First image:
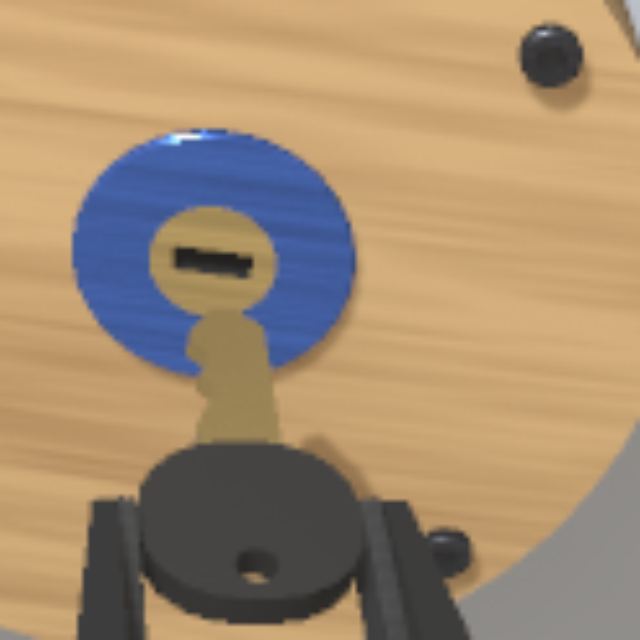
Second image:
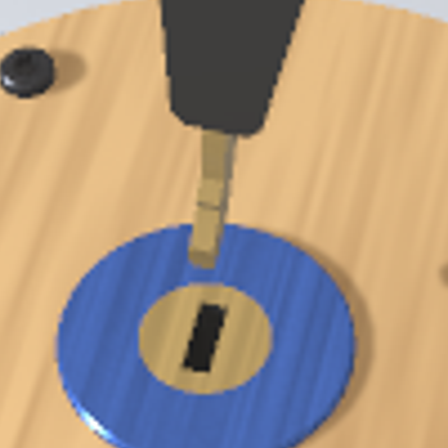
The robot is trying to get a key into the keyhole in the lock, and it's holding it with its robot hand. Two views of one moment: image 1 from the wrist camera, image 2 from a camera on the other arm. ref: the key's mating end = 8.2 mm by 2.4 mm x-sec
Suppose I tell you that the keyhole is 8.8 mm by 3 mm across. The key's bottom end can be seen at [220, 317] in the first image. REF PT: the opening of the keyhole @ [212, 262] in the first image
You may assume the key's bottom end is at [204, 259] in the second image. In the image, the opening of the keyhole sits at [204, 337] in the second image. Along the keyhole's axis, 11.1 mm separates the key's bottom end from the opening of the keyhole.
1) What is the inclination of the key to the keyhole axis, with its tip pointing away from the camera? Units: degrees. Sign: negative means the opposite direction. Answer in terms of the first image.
-5

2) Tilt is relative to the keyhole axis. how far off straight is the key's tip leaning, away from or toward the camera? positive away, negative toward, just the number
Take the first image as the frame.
-5°

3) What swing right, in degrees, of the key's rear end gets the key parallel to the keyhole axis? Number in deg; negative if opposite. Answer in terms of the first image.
-11

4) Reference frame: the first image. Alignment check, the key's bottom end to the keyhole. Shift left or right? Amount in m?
Left, 0.0019 m

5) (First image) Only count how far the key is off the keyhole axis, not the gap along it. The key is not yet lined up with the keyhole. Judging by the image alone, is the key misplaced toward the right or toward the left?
Toward the right

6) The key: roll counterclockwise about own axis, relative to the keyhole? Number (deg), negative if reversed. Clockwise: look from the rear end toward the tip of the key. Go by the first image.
1
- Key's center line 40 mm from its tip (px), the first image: [257, 594]
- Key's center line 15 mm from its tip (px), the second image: [218, 150]
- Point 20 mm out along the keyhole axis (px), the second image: [197, 220]
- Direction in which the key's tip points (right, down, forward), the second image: [-0.05, 0.79, 0.61]
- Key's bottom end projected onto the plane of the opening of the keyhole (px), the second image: [208, 323]
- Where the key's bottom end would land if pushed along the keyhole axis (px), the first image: [229, 264]
